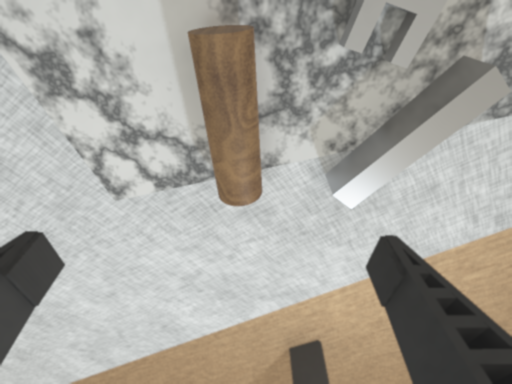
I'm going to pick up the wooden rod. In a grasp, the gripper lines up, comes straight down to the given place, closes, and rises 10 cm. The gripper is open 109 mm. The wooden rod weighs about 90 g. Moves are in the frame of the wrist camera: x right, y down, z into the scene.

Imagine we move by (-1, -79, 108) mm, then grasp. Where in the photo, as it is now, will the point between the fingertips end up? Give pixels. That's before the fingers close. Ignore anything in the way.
(237, 115)

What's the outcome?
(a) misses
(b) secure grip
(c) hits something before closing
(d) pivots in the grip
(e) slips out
b

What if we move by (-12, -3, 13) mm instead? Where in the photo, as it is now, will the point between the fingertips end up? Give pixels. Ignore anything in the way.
(190, 235)

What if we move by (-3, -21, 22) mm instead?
(218, 190)
